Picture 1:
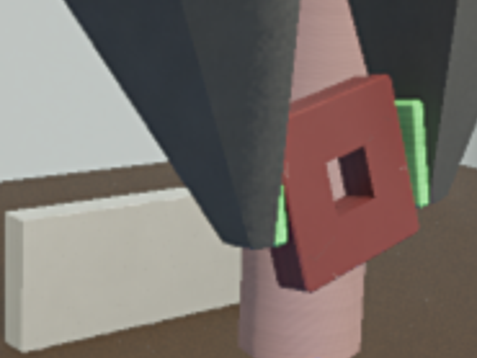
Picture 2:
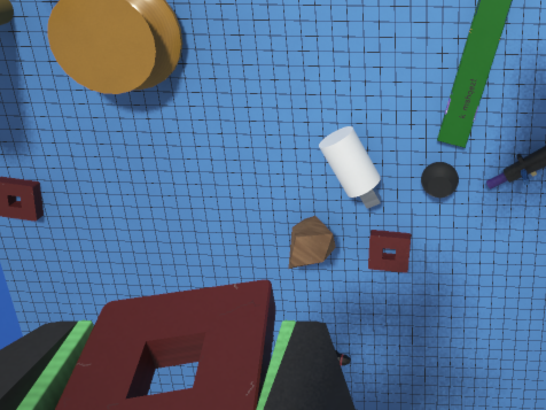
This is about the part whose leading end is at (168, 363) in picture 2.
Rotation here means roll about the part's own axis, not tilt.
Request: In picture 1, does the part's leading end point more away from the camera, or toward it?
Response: toward

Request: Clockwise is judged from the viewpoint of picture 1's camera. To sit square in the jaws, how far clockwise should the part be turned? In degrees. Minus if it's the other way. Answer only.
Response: 10

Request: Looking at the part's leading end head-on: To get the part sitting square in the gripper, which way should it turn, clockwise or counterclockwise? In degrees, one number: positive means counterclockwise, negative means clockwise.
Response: -10

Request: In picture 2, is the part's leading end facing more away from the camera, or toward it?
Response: toward

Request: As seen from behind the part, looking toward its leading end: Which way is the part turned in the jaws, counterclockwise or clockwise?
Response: clockwise

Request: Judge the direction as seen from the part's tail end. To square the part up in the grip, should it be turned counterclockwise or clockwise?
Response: counterclockwise
